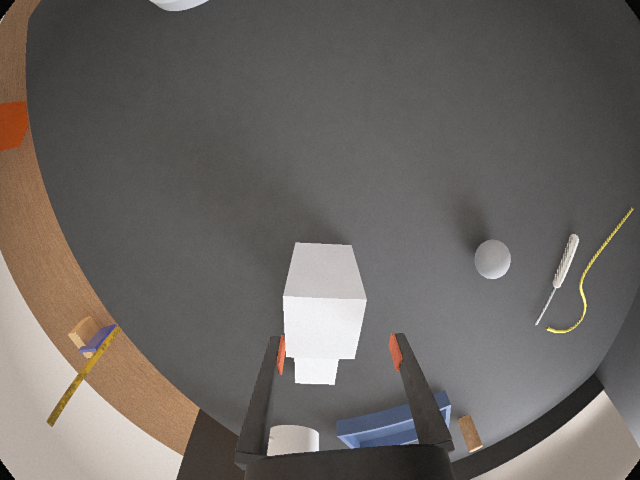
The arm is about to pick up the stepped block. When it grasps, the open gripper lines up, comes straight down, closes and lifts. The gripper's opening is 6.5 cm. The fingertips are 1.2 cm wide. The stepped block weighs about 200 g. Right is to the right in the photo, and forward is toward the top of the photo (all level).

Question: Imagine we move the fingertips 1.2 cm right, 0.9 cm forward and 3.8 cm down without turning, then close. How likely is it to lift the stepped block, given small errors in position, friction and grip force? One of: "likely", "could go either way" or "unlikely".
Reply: unlikely

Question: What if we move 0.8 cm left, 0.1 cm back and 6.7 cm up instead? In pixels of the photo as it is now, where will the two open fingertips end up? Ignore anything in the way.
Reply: (252, 442) and (399, 440)

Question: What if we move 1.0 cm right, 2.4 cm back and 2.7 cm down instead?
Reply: (305, 337) and (389, 334)
